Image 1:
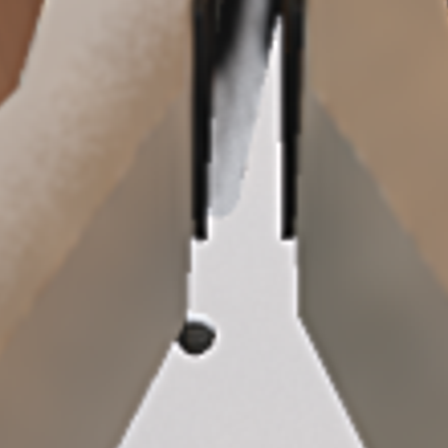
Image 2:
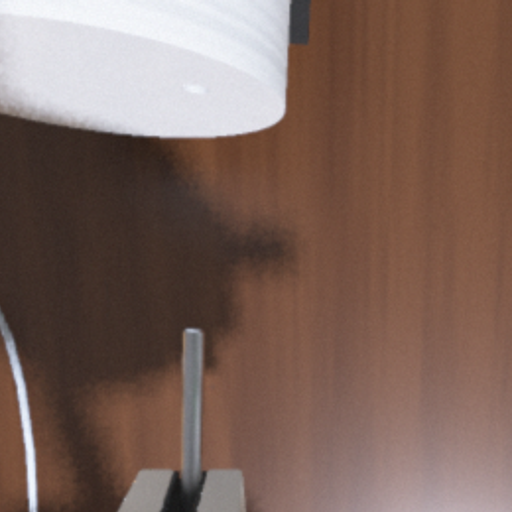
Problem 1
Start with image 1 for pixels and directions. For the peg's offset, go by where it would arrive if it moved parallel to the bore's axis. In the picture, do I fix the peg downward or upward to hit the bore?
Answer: Fix it downward in the picture.
